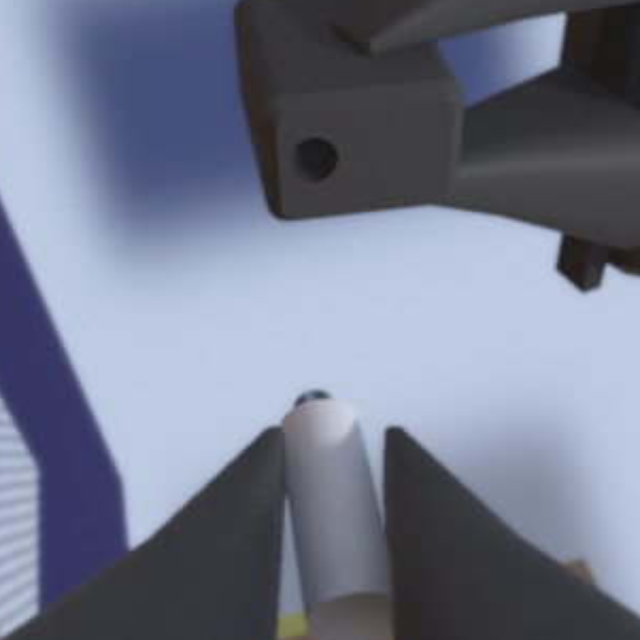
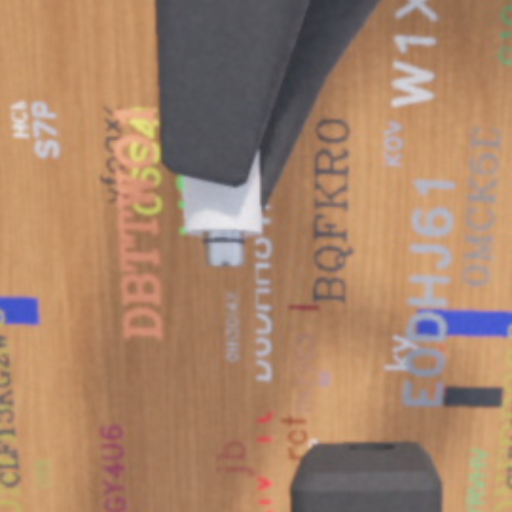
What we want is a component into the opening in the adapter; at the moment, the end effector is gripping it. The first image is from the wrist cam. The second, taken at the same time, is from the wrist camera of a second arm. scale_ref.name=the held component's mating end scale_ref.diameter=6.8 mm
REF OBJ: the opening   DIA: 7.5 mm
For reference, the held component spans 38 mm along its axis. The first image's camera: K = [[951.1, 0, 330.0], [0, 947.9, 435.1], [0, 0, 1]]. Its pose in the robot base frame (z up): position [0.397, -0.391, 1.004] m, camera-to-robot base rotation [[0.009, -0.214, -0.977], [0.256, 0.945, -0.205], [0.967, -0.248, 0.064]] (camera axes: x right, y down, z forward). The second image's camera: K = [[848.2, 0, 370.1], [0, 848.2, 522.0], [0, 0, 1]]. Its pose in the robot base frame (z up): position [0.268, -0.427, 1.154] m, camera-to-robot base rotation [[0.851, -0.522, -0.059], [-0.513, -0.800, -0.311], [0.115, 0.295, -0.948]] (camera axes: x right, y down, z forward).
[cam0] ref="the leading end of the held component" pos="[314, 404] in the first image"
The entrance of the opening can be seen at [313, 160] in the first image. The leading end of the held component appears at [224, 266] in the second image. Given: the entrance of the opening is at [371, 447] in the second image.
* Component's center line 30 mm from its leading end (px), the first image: [345, 569]
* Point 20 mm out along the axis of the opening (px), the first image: [337, 236]
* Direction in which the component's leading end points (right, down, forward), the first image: [-0.14, -0.71, 0.69]
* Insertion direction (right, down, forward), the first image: [-0.18, -0.72, 0.68]
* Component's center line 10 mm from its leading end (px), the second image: [222, 200]
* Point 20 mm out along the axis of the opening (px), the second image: [370, 319]
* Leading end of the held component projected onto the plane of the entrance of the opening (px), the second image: [234, 444]
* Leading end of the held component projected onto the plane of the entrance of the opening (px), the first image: [286, 286]
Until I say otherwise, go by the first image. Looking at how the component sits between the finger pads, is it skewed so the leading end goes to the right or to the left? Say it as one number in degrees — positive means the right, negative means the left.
-8
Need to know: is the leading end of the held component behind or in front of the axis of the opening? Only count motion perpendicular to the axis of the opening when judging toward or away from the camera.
Behind
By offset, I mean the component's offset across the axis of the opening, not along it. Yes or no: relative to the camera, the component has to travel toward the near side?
Yes
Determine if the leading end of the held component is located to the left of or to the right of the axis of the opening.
Left
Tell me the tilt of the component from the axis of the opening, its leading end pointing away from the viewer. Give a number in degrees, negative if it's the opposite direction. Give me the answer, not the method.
1
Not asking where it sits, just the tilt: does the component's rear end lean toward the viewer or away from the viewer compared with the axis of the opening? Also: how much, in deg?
Toward, 1°
